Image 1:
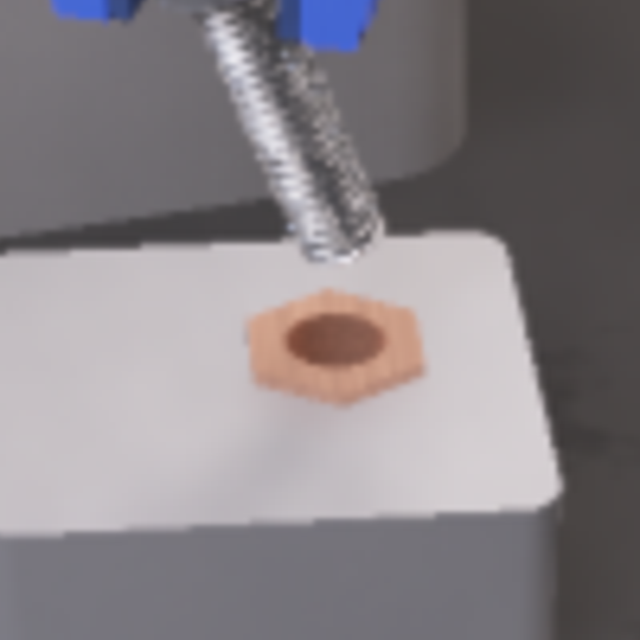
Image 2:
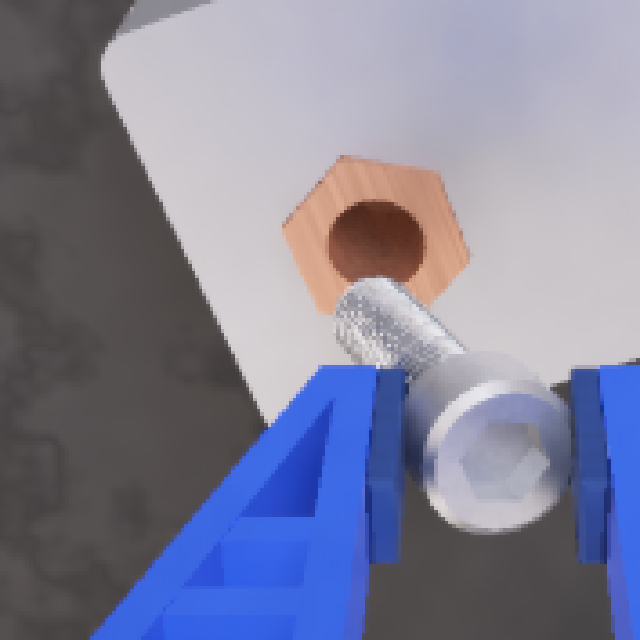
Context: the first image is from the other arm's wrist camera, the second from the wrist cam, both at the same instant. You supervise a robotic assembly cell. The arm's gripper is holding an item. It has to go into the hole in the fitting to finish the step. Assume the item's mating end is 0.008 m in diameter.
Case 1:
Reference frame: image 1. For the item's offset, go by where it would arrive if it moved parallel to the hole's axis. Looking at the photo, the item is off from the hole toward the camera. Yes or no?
No
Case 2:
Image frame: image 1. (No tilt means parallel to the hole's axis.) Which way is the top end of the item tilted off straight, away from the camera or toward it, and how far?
Toward the camera, 1.5 degrees
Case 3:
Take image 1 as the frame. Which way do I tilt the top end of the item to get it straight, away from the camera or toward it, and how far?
Away from the camera, 1.5 degrees
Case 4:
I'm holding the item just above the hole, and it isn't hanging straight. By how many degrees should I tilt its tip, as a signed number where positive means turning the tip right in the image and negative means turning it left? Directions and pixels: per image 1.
-20.3°
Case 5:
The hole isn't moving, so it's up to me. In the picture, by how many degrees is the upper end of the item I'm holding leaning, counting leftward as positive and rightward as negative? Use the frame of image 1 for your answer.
20.3°
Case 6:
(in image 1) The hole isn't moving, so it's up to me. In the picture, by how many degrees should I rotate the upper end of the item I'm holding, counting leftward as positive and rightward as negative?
-20.3°
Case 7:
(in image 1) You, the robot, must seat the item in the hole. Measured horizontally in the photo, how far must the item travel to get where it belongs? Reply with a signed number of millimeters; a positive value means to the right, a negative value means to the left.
-1 mm
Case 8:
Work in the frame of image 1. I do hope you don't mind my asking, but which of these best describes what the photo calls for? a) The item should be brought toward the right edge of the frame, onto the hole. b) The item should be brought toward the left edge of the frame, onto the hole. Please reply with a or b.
b
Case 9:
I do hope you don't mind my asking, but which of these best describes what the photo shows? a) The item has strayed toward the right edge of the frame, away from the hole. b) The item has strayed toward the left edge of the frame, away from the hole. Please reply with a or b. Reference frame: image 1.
a
